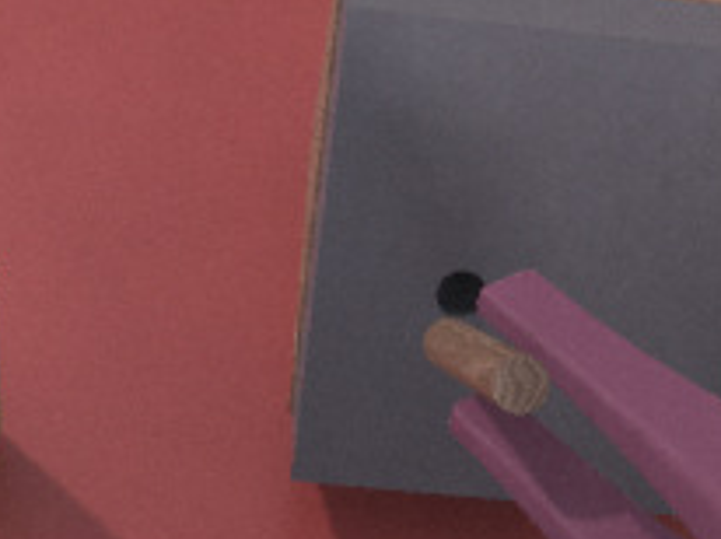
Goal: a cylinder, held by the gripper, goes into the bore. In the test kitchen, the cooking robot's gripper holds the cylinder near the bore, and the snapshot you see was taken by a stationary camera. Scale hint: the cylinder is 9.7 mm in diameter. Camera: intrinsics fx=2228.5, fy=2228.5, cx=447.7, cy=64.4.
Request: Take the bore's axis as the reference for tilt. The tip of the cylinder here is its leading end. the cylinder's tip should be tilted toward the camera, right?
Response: yes
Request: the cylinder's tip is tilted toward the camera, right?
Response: no
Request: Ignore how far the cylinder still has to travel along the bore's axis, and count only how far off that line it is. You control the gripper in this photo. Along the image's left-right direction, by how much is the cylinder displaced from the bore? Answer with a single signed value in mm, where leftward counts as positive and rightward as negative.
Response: +4 mm
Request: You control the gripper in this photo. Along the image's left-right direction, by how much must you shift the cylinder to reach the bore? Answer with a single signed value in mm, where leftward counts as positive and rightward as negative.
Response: -4 mm
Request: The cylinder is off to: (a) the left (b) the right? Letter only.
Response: a
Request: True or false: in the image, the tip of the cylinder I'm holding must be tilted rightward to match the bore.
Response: True
